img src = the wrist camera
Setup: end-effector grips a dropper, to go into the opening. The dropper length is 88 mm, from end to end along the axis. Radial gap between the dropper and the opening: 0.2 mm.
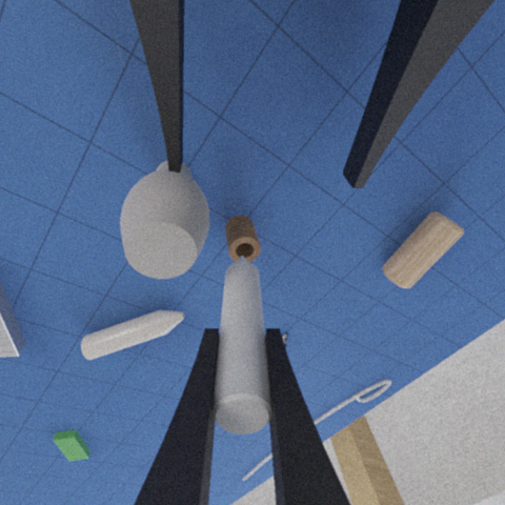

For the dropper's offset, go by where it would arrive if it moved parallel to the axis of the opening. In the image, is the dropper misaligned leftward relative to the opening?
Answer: Yes
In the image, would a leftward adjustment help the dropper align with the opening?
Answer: No
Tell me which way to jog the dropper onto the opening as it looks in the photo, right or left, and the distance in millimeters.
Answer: Right, 2 millimeters
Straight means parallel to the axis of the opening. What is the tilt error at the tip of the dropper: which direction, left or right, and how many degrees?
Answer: Right, 6°
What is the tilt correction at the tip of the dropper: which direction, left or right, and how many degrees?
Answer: Left, 6°
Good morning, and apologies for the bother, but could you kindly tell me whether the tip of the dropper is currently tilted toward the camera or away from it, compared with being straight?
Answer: Away
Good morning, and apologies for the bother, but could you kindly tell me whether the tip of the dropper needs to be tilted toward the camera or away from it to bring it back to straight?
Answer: Toward
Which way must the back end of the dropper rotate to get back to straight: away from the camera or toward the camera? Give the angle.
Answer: Away from the camera, 9°
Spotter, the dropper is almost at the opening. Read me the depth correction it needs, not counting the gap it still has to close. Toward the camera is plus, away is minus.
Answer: -5 mm
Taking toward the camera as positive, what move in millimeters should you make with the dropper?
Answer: -5 mm
